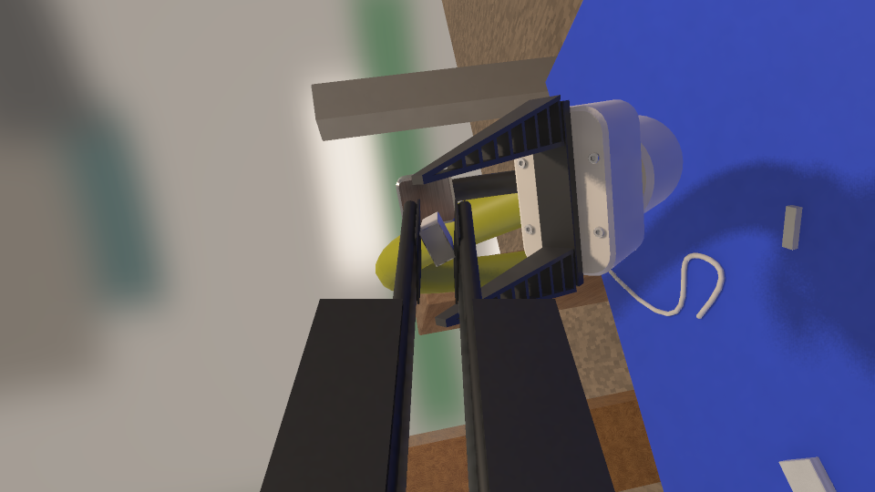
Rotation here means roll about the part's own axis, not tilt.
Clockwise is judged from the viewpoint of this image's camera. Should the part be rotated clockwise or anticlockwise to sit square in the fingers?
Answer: clockwise

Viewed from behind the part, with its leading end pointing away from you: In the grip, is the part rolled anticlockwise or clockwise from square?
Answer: anticlockwise

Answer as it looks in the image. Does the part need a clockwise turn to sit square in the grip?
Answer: yes

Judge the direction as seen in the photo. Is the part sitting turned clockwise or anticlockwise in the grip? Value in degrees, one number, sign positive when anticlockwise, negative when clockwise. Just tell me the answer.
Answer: +28.1
